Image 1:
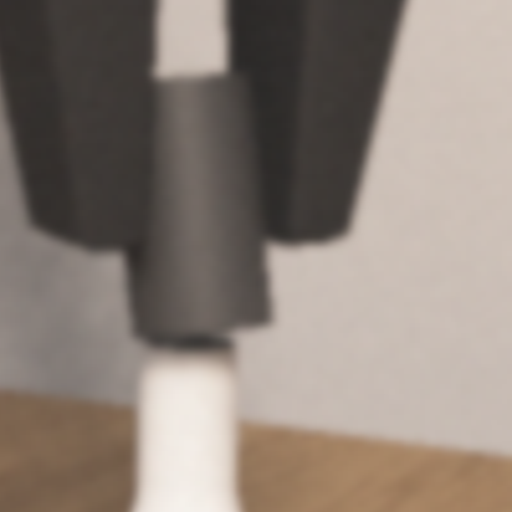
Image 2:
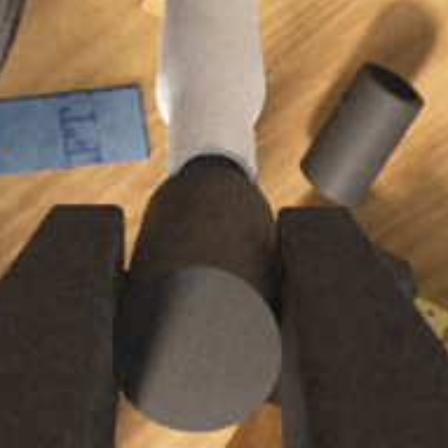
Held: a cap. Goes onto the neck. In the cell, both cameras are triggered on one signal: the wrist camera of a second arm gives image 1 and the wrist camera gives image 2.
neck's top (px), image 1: [189, 341]
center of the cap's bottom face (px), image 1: [204, 332]
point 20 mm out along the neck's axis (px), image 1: [192, 165]
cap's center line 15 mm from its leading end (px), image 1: [189, 197]
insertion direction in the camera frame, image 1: [-0.04, 0.97, 0.22]
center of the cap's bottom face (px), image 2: [208, 230]
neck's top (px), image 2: [211, 188]
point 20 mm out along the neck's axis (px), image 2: [212, 293]
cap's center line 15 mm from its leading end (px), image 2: [201, 287]
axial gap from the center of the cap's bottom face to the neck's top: 1.9 mm
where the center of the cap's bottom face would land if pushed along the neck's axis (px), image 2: [208, 222]
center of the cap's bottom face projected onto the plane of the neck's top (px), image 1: [203, 348]
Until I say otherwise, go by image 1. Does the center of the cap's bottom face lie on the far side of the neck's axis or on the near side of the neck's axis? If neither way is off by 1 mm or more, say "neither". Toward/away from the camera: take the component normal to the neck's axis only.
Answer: near side
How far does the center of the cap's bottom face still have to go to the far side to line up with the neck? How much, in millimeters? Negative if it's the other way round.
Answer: 4.3
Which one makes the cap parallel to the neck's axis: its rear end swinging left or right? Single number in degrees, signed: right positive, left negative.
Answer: 7
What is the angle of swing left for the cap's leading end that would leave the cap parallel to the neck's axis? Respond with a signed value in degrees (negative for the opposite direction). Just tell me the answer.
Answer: 7
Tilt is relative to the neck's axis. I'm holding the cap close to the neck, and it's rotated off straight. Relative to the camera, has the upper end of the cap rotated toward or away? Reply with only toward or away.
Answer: away
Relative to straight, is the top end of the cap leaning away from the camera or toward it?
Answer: It leans 8 degrees away from the camera.
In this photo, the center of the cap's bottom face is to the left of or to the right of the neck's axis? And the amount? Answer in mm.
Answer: right, 1.6 mm
